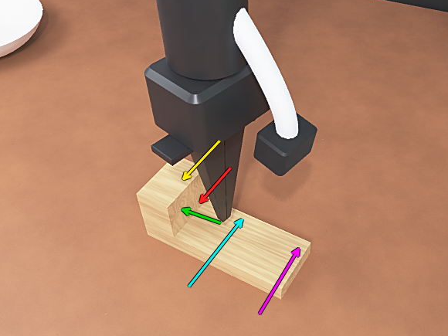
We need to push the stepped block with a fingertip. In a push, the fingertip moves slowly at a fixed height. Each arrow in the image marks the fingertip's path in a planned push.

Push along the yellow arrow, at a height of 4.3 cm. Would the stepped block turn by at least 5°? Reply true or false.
true
